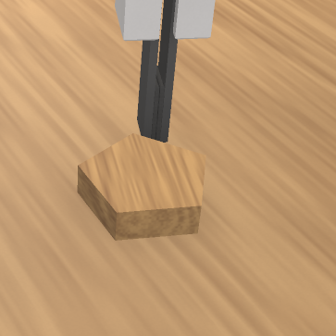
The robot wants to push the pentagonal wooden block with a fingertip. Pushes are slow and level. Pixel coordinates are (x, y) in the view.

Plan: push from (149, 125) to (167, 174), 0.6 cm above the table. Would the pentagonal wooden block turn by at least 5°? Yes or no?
Yes
